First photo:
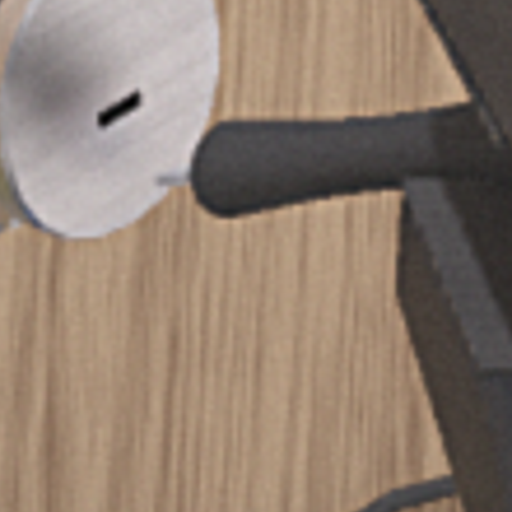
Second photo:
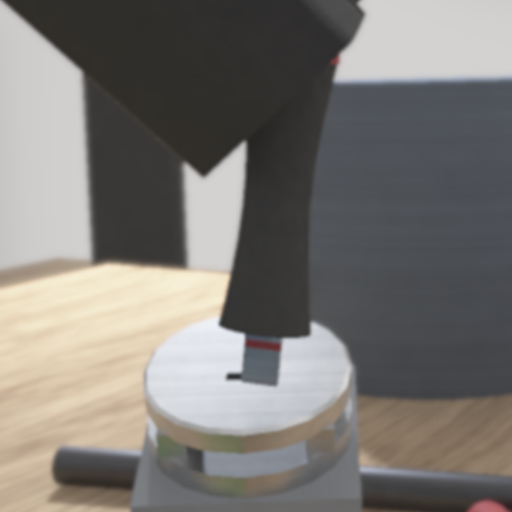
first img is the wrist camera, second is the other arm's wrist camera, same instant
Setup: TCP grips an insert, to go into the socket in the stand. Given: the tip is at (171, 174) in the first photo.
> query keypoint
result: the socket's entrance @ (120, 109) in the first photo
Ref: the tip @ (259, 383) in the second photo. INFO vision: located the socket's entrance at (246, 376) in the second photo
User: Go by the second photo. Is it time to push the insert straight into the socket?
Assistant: No. Swing the insert's tail end 8.8 deg left and 18.6 deg towards the camera, pivoting on its tip. Roll it 10.4 deg counterclockwise, as seen from its tail end. Move the insert 1.3 mm left and 5.5 mm away from the camera. Then push it straight in.

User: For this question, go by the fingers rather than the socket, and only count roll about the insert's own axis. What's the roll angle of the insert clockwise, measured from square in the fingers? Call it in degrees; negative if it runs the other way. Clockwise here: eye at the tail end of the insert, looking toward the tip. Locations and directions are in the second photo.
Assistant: 0.7
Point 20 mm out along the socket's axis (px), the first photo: (344, 189)
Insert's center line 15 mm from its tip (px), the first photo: (340, 157)
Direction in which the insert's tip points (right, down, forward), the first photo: [-0.70, 0.10, 0.71]
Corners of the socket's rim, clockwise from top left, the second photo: (227, 373), (266, 372), (265, 378), (227, 379)
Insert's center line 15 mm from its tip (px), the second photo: (273, 238)
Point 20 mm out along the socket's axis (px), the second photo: (235, 208)
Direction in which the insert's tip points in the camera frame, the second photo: [-0.10, 0.99, 0.12]
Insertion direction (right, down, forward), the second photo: [0.00, 0.89, 0.45]
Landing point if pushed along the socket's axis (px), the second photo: (260, 405)
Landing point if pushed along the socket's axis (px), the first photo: (144, 164)

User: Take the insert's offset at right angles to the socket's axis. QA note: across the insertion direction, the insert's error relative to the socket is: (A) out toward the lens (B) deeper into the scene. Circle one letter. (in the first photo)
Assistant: B

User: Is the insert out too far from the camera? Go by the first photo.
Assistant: Yes
